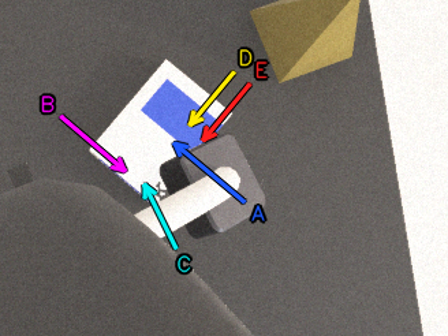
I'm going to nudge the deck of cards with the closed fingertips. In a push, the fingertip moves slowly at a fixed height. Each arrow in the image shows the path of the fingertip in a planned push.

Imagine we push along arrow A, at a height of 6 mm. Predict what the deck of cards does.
It slides along with almost no turn.
